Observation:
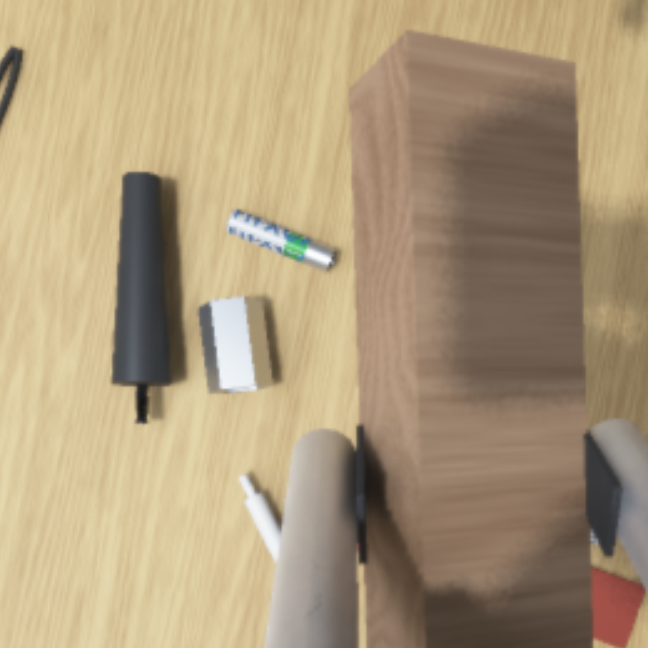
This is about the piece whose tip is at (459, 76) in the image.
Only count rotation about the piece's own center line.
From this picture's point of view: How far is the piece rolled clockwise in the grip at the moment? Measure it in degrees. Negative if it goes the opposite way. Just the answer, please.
24.5

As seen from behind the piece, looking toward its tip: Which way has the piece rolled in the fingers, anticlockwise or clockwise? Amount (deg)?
clockwise, 24.5°

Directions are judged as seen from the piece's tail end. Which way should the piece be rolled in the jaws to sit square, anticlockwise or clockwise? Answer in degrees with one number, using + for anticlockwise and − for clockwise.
24.5
